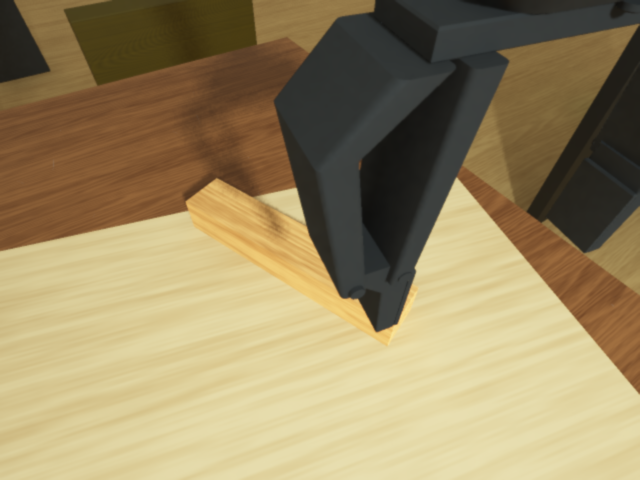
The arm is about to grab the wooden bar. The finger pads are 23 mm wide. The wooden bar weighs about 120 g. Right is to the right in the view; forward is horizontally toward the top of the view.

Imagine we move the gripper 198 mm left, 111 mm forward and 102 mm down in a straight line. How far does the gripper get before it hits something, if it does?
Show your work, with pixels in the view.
Path of the gripper's tip: (479, 264) to (153, 226)
Height above the table: 123 mm to 21 mm
After 226 mm, a finger hits the wooden bar at (225, 202).
Answer: About 226 mm
